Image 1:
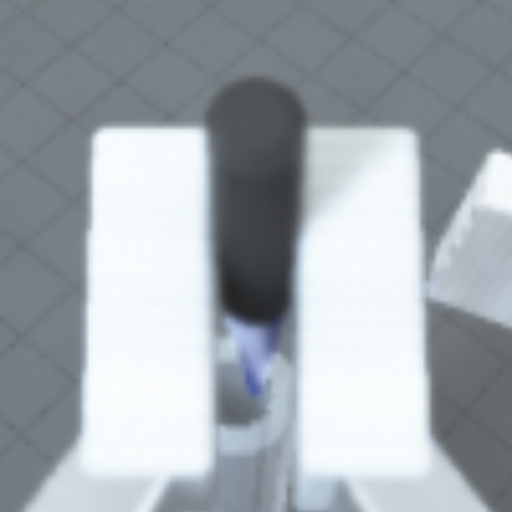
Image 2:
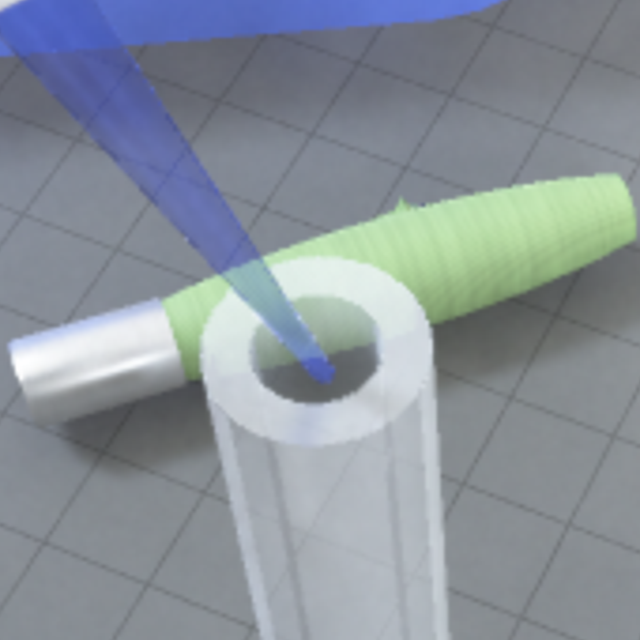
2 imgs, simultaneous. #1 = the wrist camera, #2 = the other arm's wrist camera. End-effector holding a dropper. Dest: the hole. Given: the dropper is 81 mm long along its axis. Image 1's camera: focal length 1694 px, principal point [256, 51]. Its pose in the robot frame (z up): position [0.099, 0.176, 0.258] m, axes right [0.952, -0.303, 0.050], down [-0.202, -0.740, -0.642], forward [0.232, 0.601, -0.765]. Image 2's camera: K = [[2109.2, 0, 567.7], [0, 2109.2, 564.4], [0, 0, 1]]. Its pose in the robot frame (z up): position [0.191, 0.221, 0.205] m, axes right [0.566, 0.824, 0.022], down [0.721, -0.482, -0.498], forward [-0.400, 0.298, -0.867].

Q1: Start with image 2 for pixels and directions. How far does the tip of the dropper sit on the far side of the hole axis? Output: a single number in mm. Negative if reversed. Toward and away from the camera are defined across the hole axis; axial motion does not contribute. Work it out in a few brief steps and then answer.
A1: Image 2: tip at [325, 374], hole at [316, 348]
Image 1: tip at [256, 392], hole at [234, 393]
Let g be the gap along the axis, d the offset away from image 2's camera, and s the offset to the right in image 2
s ≈ 0.3 mm
In image 2 it looks -1.4 mm out along the axis: 0.59 g + 0.81 d = -1.4
In image 1 it looks 2.0 mm across the axis (right is positive): -1.0 d + 0.06 s = 2.0
Solving: g = 0.3 mm, d = -2.0 mm
Final answer: -2.0
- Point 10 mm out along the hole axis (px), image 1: [239, 340]
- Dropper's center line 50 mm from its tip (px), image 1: [256, 264]
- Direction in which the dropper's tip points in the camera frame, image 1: [0.00, 0.36, 0.93]
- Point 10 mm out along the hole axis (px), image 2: [300, 232]
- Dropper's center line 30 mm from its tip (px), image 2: [42, 9]
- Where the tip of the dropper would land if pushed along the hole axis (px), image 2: [325, 377]
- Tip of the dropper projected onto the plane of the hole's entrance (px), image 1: [255, 394]
